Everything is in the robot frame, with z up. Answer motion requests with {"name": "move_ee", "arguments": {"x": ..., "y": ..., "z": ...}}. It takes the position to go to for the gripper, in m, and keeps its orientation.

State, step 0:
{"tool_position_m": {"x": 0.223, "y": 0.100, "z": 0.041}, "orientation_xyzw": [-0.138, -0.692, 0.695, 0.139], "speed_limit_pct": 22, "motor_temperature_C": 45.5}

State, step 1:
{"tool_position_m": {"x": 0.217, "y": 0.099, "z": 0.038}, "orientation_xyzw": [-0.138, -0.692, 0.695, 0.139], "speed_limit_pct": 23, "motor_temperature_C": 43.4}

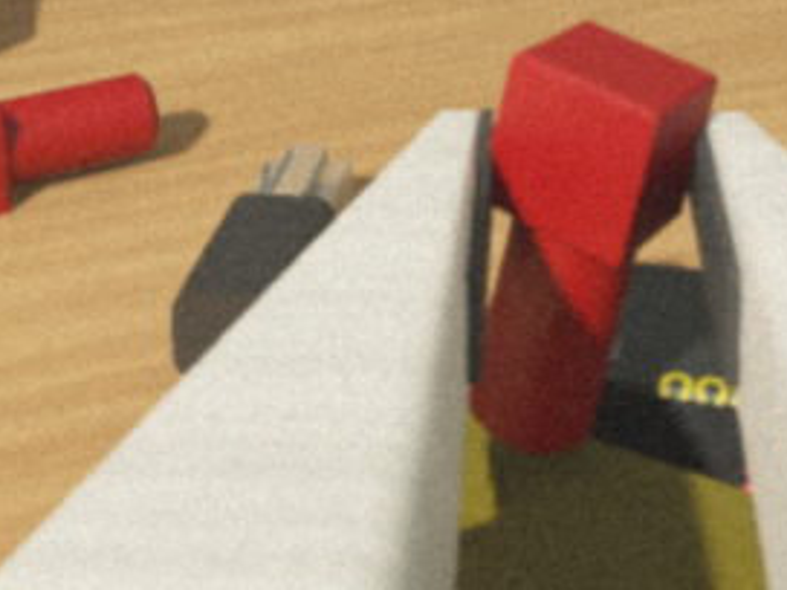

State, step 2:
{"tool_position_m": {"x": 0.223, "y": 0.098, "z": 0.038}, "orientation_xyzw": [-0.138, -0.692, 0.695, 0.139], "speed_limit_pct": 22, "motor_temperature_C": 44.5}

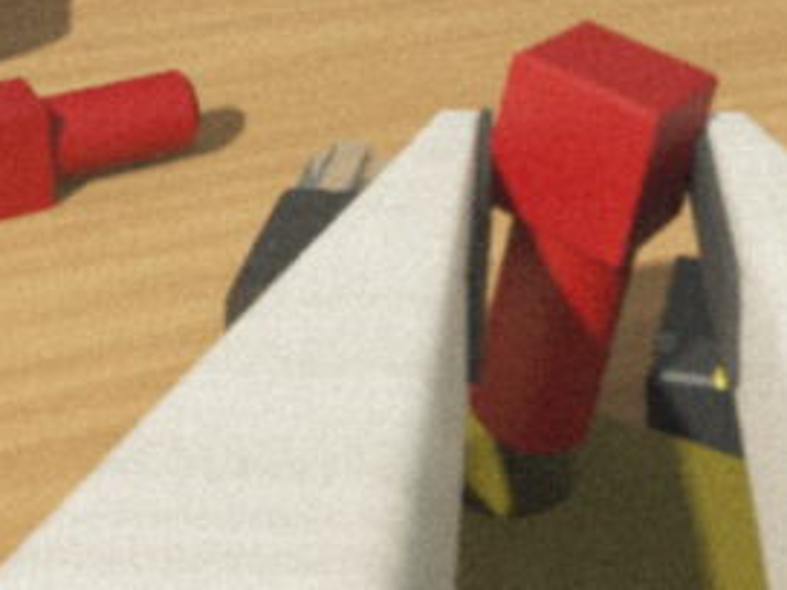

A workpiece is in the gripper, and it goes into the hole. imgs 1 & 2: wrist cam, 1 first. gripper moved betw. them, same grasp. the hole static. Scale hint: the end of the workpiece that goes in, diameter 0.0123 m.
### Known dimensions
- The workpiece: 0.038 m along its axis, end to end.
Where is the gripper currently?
{"x": 0.223, "y": 0.098, "z": 0.038}

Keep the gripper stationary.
{"name": "move_ee", "arguments": {"x": 0.223, "y": 0.098, "z": 0.038}}

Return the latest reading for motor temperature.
44.5 C

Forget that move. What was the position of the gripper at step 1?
{"x": 0.217, "y": 0.099, "z": 0.038}

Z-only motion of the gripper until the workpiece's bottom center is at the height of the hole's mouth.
{"name": "move_ee", "arguments": {"x": 0.223, "y": 0.098, "z": 0.035}}
